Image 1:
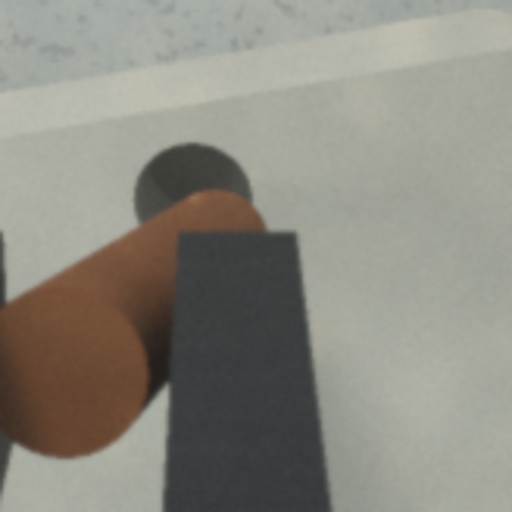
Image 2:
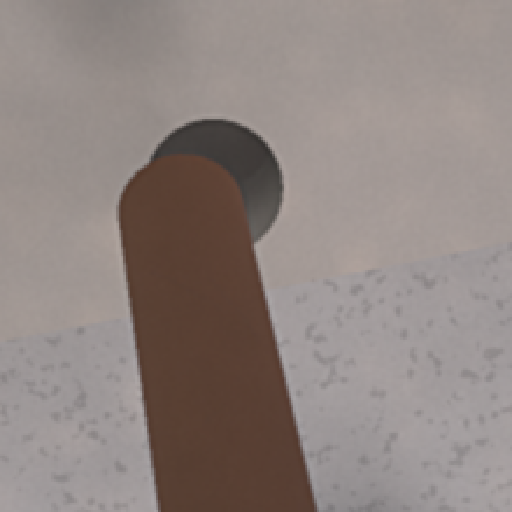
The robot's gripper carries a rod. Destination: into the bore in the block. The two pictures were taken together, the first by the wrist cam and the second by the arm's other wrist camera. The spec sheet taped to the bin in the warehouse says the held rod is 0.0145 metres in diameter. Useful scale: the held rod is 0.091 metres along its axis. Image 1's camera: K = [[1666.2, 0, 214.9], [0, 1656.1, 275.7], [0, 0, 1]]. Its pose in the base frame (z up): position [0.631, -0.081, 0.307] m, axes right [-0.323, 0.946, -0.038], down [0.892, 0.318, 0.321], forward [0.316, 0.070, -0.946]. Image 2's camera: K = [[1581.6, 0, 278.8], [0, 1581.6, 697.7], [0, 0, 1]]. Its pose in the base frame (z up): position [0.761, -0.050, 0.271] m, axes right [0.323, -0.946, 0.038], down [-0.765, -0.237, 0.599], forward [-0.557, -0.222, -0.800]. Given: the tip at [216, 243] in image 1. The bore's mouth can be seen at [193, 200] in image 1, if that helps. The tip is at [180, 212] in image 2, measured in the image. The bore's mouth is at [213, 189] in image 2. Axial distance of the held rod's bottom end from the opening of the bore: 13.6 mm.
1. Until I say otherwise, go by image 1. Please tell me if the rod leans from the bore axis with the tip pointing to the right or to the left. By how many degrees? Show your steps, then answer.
Tip at [216, 243]
50 mm back along its center line: [149, 298]
If it were straight, that would be at [198, 383]
The difference has a component of 60.9 px to the left
At about 9.39 px/mm, that's 60.9 / 9.39 = 6.5 mm
Its rear end leans asin(6.5 / 50) = 7° that way, so its tip points to the right
=> right, 7 deg
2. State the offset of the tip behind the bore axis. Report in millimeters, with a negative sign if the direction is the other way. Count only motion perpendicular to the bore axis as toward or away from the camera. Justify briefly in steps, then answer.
Image 1: tip at [216, 243], bore at [193, 200]
Image 2: tip at [180, 212], bore at [213, 189]
Let g be the gap along the axis, d the offset away from image 1's camera, and s the offset to the right in image 1
s ≈ 4.1 mm
In image 1 it looks 5.1 mm out along the axis: 0.28 g + 0.96 d - 0.03 s = 5.1
In image 2 it looks 2.6 mm out along the axis: 0.32 g - 0.94 d - 0.13 s = 2.6
Solving: g = 13.9 mm, d = 1.4 mm
=> +1.4
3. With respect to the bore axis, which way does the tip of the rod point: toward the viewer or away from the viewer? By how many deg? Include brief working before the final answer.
Tip at [216, 243]
50 mm back along its center line: [149, 298]
If it were straight, that would be at [198, 383]
The difference has a component of 73.0 px toward the viewer
At about 8.71 px/mm, that's 73.0 / 8.71 = 8.4 mm
Its rear end leans asin(8.4 / 50) = 10° that way, so its tip points away from the viewer
=> away, 10 deg
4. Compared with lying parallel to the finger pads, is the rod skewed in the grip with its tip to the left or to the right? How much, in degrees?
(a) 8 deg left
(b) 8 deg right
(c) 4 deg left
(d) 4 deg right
b
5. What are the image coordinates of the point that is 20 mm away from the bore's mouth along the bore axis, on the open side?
[185, 242]
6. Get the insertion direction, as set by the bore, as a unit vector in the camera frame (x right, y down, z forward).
[0.04, -0.32, 0.95]
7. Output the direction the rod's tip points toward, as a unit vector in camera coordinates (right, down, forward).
[0.14, -0.14, 0.98]
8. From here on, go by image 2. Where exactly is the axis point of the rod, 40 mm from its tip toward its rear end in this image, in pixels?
[221, 427]
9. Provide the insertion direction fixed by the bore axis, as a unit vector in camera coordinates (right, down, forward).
[-0.04, -0.60, 0.80]
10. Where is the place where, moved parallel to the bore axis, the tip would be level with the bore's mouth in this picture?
[182, 173]
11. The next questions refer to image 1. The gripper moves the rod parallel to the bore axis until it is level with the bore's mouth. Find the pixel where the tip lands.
[219, 214]
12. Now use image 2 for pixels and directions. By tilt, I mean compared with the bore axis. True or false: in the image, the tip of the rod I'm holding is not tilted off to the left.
False
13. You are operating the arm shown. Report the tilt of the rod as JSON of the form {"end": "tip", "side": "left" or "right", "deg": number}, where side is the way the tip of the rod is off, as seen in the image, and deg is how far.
{"end": "tip", "side": "left", "deg": 6}
